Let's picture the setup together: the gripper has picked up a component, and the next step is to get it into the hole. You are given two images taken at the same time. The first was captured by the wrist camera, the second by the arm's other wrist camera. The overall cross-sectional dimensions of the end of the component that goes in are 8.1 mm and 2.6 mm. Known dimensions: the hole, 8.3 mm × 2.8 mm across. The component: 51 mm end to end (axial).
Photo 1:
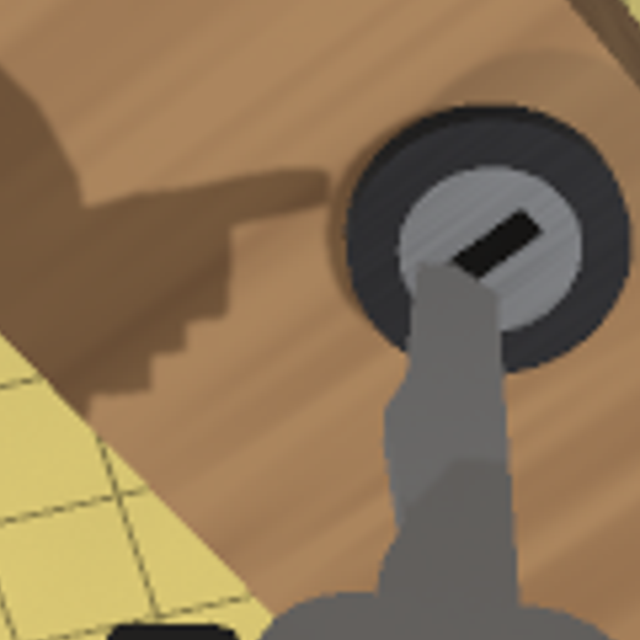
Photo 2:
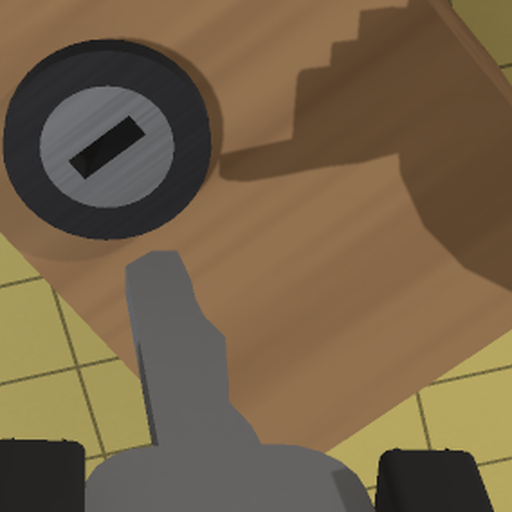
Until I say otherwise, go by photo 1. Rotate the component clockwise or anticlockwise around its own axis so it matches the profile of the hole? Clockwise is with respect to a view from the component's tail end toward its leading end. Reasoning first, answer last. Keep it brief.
Across its leading end, its midline runs from (417, 278) to (452, 280)
Matched to the hole, that would run from (421, 288) to (449, 270)
So it's rolled about 41° clockwise
Answer: Anticlockwise
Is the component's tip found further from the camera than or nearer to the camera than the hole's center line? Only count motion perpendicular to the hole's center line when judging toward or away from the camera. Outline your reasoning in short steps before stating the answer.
Photo 1: leading end at (435, 279), hole at (489, 250)
Photo 2: leading end at (164, 262), hole at (106, 147)
Let g be the gap along the axis, d the offset away from photo 1's camera, and s the offset to the right in photo 1
s ≈ -4.3 mm
In photo 1 it looks 1.1 mm out along the axis: 0.49 g + 0.87 d + 0.03 s = 1.1
In photo 2 it looks 10.9 mm out along the axis: 0.47 g - 0.86 d + 0.19 s = 10.9
Solving: g = 13.6 mm, d = -6.2 mm
Answer: Nearer
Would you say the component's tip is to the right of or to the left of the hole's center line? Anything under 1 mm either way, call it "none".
Left
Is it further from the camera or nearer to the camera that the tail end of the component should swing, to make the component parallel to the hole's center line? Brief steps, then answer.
Leading end at (435, 279)
30 mm back along its center line: (442, 604)
If it were straight, that would be at (485, 564)
The difference has a component of 33.9 px further from the camera
At about 15.71 px/mm, that's 33.9 / 15.71 = 2.2 mm
Its tail end leans asin(2.2 / 30) = 4° that way, so its leading end points nearer to the camera
Answer: Nearer
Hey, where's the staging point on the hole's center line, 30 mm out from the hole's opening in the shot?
(547, 493)
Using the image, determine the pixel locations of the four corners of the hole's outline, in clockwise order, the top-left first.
(435, 268), (522, 206), (544, 232), (458, 294)
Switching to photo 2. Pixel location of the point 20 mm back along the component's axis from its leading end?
(192, 379)
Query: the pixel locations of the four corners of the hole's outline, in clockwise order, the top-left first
(67, 160), (129, 115), (146, 134), (85, 179)
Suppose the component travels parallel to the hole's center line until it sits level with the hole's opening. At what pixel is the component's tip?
(158, 191)
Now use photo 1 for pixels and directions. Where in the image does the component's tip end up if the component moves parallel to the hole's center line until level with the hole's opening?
(419, 189)
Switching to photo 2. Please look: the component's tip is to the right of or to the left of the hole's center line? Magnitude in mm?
5.3 mm right
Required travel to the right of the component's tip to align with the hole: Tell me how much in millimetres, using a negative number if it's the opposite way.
-5.3
